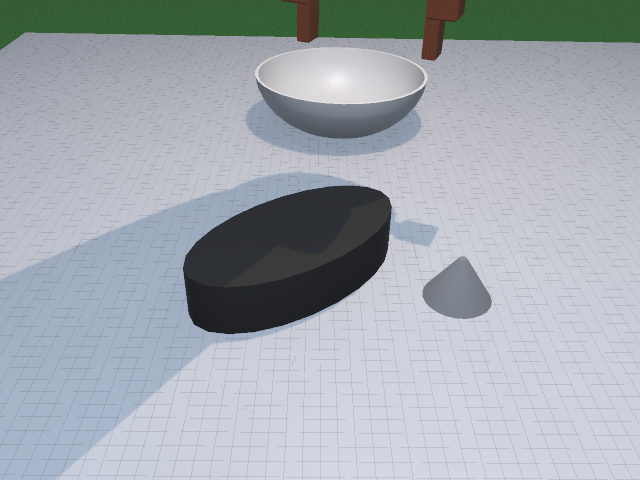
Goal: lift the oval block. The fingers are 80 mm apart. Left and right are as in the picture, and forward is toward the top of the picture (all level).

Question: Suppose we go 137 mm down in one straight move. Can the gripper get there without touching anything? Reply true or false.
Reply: false
